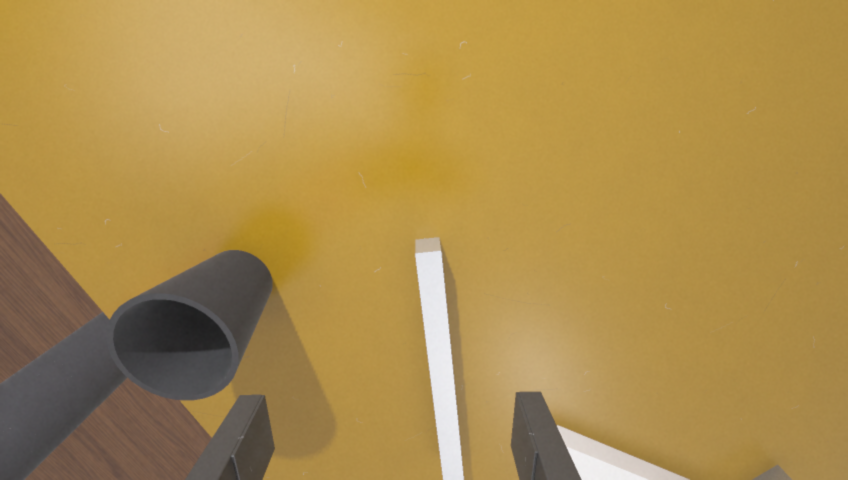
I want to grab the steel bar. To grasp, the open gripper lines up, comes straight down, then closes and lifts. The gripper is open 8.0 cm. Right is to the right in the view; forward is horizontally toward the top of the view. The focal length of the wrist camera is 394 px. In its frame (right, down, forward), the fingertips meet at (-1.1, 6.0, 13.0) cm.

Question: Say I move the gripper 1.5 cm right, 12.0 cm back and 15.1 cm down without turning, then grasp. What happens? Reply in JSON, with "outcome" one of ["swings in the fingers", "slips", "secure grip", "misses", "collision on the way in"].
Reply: {"outcome": "secure grip"}

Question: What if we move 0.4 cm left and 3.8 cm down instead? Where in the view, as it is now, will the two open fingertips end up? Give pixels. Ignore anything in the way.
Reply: (293, 350) and (483, 348)

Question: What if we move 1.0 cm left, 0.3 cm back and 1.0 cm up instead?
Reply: (226, 455) and (486, 452)
